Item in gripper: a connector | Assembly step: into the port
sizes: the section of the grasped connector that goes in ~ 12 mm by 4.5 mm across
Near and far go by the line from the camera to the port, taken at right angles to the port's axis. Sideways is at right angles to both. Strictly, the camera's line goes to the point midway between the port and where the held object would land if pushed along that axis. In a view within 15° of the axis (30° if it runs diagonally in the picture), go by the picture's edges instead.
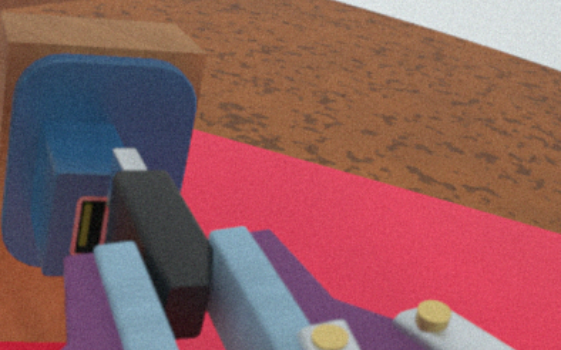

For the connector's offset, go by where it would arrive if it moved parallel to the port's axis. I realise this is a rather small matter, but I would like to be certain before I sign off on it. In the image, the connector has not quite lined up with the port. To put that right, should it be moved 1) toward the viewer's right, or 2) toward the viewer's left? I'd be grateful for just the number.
2

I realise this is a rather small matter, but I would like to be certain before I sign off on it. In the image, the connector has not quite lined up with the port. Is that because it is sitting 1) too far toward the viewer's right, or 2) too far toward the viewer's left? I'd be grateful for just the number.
1

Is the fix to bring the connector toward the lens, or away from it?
Away from the lens, 11.3 mm.

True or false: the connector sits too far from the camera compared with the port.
False

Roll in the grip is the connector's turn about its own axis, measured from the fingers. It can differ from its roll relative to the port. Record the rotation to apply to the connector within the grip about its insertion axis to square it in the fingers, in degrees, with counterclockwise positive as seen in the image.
+7°

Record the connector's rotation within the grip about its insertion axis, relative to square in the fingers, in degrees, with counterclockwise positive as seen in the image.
-7°
